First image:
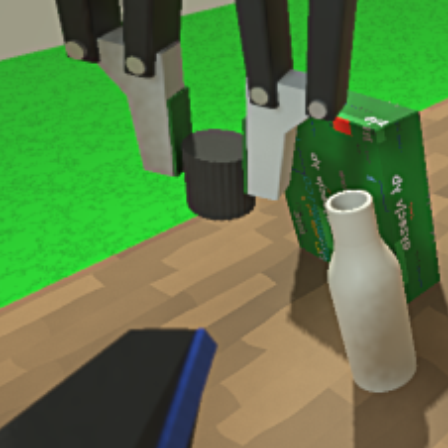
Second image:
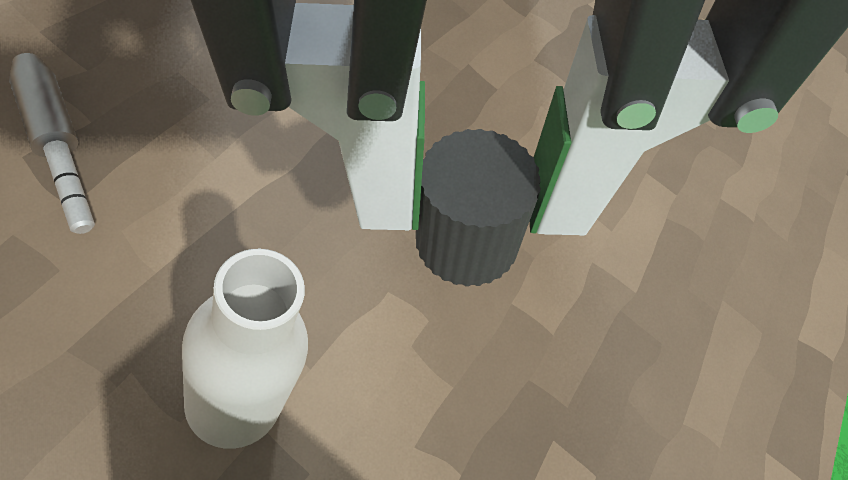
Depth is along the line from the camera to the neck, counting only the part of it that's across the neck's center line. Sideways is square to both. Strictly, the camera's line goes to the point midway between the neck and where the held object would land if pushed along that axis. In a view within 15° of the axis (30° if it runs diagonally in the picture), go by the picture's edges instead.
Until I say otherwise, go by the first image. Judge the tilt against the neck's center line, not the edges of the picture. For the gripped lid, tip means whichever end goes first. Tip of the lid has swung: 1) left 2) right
1
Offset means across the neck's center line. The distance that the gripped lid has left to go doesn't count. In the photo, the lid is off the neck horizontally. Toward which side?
The left side
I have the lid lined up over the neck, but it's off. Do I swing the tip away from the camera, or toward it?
Toward the camera.
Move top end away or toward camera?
away
